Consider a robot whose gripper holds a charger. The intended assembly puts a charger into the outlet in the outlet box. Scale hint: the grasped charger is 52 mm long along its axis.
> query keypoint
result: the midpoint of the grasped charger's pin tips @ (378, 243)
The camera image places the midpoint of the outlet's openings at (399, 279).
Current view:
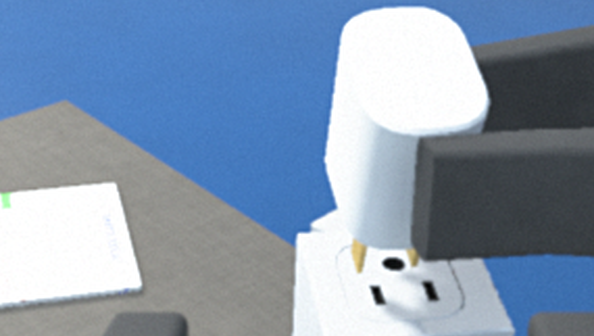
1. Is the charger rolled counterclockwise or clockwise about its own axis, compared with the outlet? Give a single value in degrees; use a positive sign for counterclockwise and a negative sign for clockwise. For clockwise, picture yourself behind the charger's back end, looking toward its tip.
3
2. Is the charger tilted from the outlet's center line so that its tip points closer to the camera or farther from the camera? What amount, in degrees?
Farther, 14 deg
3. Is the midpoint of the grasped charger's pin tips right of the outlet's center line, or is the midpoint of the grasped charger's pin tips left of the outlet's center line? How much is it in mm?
Left, 5.9 mm
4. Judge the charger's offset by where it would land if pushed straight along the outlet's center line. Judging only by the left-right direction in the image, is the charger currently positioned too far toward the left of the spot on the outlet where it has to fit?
Yes
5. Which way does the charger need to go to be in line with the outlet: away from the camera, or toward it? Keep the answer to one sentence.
It needs to go away from the camera.
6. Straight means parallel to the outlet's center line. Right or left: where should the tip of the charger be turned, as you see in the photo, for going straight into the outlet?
right
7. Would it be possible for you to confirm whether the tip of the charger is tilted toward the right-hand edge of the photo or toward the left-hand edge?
It is tilted toward the left-hand edge.
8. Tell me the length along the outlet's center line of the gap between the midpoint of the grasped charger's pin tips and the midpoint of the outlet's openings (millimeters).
10.8 mm
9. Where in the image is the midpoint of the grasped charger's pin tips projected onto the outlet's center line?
(404, 242)
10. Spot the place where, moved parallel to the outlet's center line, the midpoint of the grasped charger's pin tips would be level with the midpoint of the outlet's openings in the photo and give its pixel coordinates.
(373, 280)
